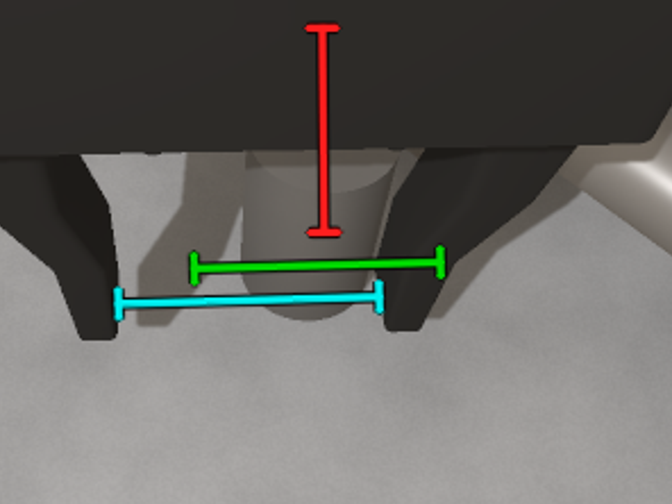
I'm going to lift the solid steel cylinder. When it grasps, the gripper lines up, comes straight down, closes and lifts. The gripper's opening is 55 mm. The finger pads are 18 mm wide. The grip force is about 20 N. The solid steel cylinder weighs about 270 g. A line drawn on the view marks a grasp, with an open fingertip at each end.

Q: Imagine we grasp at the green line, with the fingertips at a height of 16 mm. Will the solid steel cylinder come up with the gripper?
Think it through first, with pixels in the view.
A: Open fingertips: (194, 268) and (440, 262)
Way in: clear.
The fingers overlap it by 31 mm from their tips.
Width at the pads: 29 mm
Once gripped, the pads press on it about 10° from head-on.
Weight: about 270 g
Center of mass: (313, 206), 10 mm horizontally from the middle of where it's gripped
The pads can hold that.
Answer: Yes
